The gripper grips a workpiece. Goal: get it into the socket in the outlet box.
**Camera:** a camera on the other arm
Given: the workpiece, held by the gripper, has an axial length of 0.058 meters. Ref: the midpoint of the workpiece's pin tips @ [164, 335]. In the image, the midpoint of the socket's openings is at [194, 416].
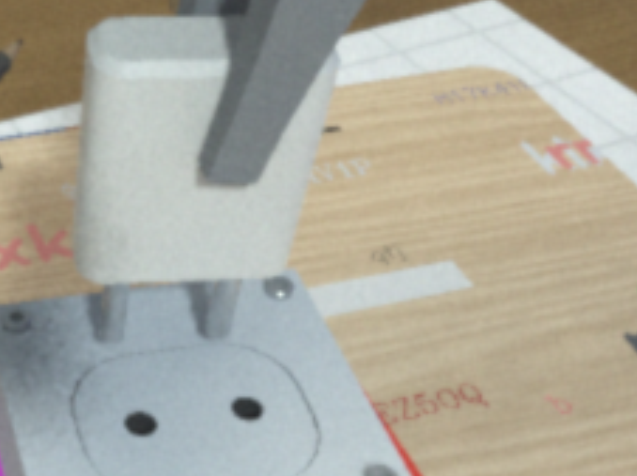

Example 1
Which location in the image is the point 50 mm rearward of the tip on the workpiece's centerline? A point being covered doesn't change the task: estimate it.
[206, 88]
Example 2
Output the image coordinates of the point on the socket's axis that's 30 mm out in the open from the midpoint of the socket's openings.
[222, 285]
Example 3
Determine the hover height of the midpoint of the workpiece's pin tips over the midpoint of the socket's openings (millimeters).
4.3 mm
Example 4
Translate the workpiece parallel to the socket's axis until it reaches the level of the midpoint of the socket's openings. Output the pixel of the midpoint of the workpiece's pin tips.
[161, 352]
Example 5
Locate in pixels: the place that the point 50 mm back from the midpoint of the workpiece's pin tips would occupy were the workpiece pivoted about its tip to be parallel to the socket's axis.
[206, 88]
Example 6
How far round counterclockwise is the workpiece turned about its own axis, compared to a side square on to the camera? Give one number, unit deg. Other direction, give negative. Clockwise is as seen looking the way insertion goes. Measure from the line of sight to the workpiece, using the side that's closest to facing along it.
16
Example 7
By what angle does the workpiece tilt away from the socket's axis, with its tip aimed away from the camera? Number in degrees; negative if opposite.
0
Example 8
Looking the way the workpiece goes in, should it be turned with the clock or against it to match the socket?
Against it
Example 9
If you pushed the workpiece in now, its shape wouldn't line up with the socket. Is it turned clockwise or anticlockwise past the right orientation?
It's turned clockwise past it.
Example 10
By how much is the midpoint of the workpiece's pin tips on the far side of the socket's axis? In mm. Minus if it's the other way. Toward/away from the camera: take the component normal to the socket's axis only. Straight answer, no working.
13.7
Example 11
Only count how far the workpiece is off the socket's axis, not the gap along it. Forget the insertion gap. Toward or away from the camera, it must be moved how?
Toward the camera
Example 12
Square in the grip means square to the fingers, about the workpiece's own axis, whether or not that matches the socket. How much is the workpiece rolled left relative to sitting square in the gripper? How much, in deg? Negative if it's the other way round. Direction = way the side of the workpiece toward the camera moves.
7
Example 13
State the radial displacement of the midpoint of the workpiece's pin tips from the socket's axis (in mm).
15.7 mm
